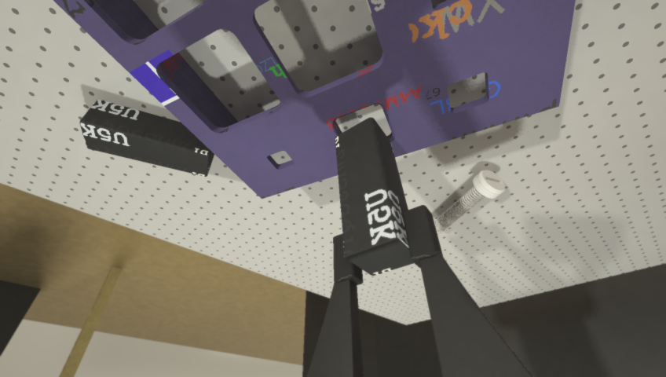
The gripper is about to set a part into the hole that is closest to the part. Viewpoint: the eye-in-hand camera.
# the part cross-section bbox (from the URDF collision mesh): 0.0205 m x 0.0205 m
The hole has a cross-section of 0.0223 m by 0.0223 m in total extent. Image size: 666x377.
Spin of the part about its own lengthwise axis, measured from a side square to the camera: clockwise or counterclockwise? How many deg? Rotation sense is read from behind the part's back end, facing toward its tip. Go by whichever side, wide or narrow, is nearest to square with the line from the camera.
Counterclockwise, 23°

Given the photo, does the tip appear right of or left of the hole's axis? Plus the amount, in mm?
Left, 1.1 mm

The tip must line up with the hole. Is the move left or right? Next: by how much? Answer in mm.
Right, 1.1 mm

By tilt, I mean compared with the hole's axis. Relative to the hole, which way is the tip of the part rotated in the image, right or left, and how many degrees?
Left, 2 degrees

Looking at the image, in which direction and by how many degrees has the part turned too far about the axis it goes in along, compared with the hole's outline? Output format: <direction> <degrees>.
counterclockwise 10

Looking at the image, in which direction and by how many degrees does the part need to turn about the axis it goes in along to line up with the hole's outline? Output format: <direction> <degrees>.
clockwise 10

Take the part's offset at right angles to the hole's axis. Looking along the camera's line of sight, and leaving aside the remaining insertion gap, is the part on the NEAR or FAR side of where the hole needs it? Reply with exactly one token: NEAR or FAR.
FAR

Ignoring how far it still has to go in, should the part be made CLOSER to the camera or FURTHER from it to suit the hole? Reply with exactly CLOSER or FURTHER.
CLOSER

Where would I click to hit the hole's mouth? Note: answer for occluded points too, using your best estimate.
(364, 130)

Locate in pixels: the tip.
(363, 140)

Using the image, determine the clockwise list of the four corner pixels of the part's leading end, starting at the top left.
(334, 137), (371, 116), (390, 143), (356, 160)

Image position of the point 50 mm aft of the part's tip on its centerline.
(378, 229)

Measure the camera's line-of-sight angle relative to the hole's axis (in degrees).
40°

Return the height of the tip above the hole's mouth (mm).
2.8 mm

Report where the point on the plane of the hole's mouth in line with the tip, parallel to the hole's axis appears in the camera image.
(362, 136)
